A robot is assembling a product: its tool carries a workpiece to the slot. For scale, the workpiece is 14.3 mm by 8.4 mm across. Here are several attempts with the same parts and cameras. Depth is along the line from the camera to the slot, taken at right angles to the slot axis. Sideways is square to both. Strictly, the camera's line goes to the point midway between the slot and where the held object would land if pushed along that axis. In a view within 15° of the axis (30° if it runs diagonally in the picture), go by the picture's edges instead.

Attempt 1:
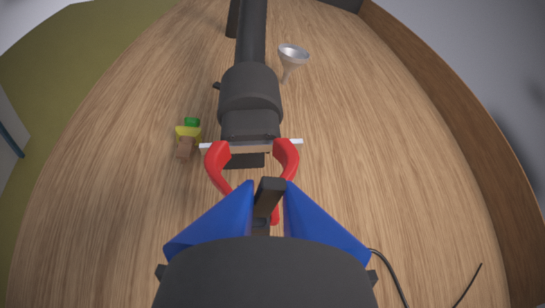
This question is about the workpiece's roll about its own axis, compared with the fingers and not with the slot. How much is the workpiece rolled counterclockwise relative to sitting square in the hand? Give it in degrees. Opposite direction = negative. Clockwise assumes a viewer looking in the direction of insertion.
4

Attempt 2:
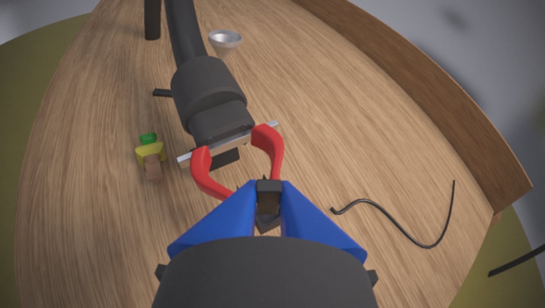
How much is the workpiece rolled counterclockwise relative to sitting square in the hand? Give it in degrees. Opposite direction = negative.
1
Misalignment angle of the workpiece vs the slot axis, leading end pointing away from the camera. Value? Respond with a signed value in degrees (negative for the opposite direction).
1

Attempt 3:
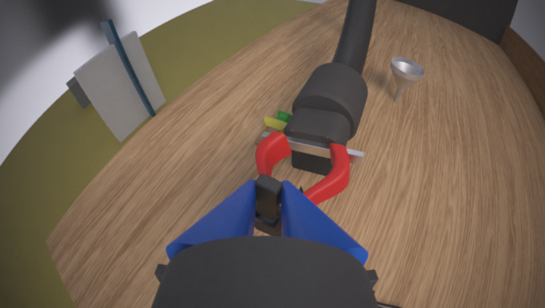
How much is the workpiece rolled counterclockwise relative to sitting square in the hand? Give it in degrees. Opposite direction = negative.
-28
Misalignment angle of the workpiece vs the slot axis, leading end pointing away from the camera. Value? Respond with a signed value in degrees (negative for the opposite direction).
13

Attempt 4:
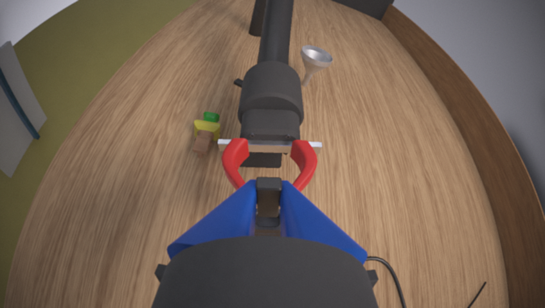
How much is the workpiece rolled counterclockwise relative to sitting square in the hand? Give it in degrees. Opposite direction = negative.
0
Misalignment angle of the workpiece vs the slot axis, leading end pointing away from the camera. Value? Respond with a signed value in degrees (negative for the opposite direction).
0

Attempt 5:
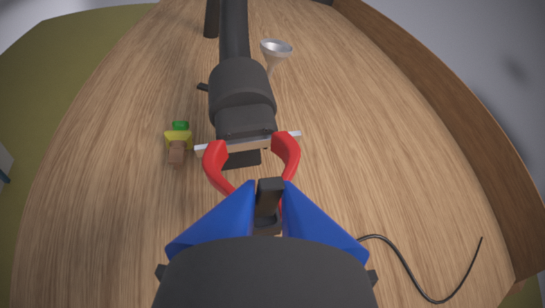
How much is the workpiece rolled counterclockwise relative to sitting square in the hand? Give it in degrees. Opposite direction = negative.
13
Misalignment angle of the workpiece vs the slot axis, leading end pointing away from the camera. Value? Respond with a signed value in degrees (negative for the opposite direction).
0

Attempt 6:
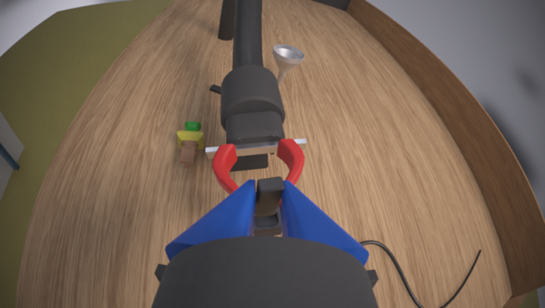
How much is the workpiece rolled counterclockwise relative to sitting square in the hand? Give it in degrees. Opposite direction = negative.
14
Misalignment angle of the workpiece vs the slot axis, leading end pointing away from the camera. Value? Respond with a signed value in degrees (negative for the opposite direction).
2

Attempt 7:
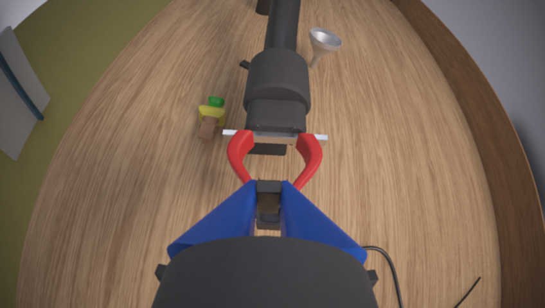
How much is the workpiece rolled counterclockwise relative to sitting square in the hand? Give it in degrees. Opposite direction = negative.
0
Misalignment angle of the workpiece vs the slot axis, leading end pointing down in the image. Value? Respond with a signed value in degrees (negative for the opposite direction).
0
